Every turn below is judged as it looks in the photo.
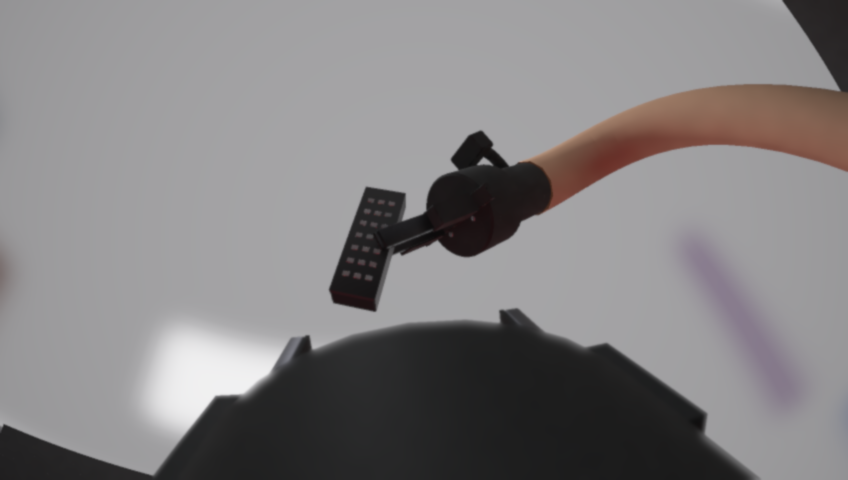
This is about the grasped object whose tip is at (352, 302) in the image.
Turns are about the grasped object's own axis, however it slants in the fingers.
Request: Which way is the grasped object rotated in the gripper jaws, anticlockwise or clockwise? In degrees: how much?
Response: 31° anticlockwise
